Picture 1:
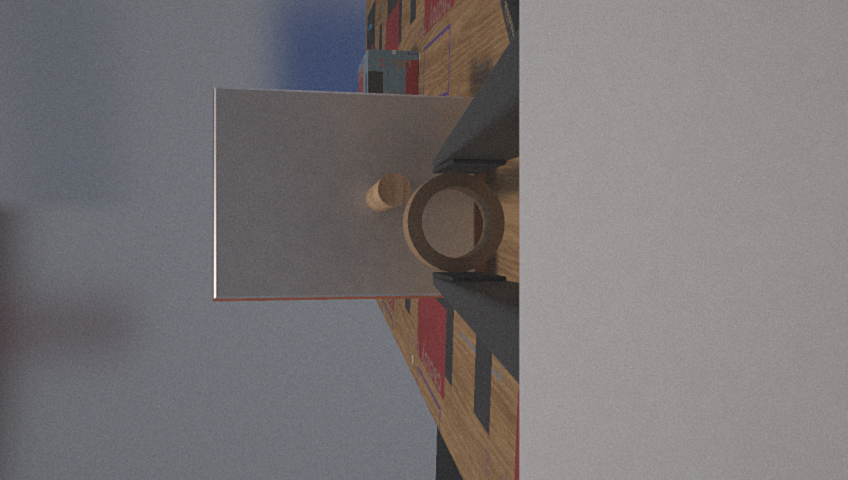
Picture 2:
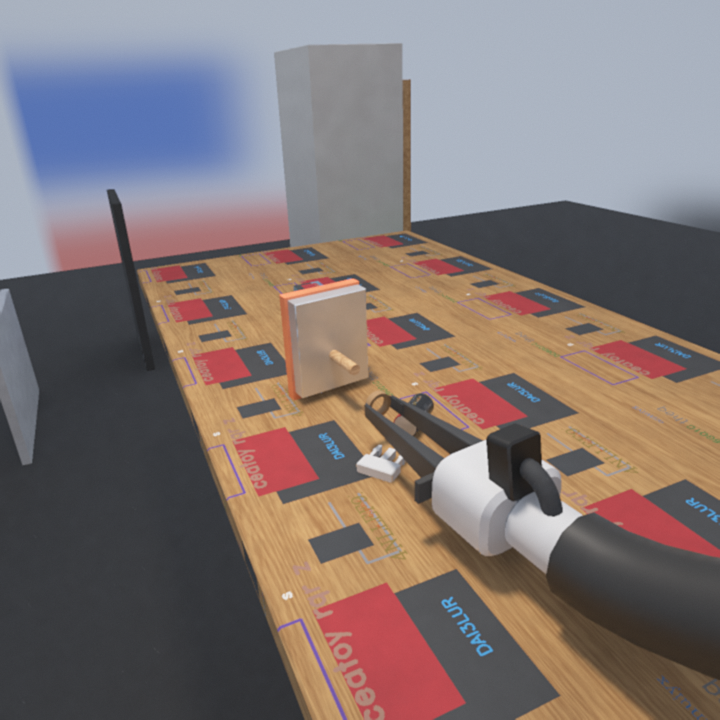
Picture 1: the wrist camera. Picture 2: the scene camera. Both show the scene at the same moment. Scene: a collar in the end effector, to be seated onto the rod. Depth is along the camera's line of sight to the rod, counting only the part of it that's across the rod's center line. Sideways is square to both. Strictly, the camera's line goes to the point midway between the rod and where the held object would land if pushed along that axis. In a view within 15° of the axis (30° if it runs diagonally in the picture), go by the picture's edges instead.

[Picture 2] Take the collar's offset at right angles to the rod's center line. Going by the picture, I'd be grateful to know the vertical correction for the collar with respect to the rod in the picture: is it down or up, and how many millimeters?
Up, 14.7 mm

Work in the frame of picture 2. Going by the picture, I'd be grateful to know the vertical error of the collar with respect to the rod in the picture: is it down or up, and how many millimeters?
Down, 14.7 mm

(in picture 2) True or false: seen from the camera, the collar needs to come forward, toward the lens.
False
